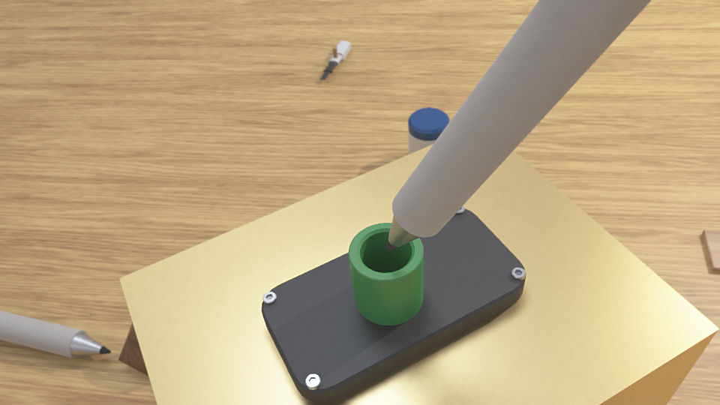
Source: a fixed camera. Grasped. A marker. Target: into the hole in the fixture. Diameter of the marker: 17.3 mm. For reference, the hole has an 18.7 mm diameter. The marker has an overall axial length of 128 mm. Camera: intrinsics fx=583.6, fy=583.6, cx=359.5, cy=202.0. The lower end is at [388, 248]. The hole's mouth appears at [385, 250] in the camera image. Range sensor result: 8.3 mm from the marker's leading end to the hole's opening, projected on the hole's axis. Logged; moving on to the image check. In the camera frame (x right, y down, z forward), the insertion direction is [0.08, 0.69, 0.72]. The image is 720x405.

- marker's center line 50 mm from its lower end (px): [460, 161]
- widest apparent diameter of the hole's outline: 52 px
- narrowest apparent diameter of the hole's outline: 41 px
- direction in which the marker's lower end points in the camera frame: [-0.35, 0.53, 0.77]
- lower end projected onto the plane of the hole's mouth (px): [389, 263]
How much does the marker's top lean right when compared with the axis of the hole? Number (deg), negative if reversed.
25
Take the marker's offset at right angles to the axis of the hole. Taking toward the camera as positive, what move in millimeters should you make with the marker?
-6.0 mm
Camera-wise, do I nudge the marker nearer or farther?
farther
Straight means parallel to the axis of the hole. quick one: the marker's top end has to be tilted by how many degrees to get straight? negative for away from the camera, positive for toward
-10°
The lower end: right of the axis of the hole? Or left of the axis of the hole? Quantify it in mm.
right, 1.1 mm
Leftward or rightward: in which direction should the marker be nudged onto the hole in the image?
Leftward
